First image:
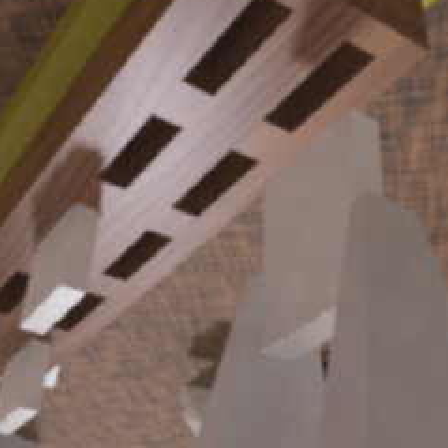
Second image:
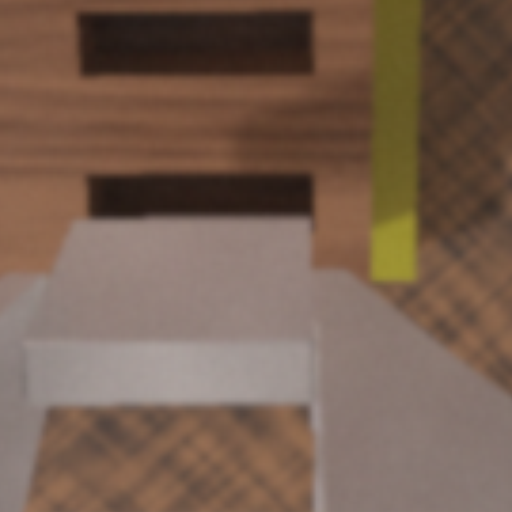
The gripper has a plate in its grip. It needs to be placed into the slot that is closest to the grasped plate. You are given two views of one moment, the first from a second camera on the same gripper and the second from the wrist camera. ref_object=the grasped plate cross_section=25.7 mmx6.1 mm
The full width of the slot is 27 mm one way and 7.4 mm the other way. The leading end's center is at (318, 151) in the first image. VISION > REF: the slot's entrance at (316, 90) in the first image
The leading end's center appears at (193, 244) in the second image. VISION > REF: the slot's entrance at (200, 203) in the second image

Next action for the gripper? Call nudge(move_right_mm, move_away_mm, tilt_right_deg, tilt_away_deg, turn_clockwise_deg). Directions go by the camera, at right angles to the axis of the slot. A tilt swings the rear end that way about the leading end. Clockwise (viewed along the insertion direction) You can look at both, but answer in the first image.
nudge(0.0, 0.0, 0, 0, 0)
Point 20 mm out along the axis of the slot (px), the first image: (318, 171)
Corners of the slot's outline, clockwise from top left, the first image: (262, 119), (345, 39), (376, 57), (291, 133)
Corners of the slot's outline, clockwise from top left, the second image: (85, 173), (314, 172), (314, 232), (89, 234)
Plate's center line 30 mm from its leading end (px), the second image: (173, 348)
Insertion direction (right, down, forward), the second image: [0.00, -0.37, 0.93]
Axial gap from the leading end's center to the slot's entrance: 15.6 mm
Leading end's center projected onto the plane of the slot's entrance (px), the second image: (201, 203)
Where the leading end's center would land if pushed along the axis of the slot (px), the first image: (316, 90)
